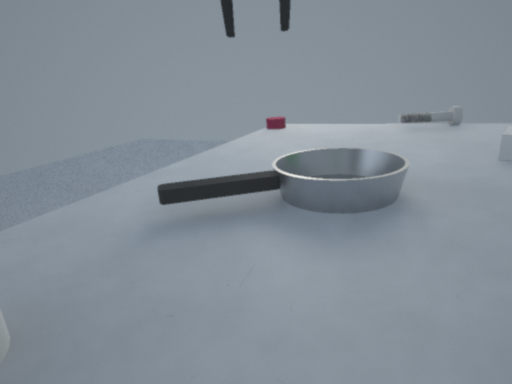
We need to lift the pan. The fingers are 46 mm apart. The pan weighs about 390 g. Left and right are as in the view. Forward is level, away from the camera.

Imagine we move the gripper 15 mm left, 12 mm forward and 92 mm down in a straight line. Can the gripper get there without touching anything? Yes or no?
Yes
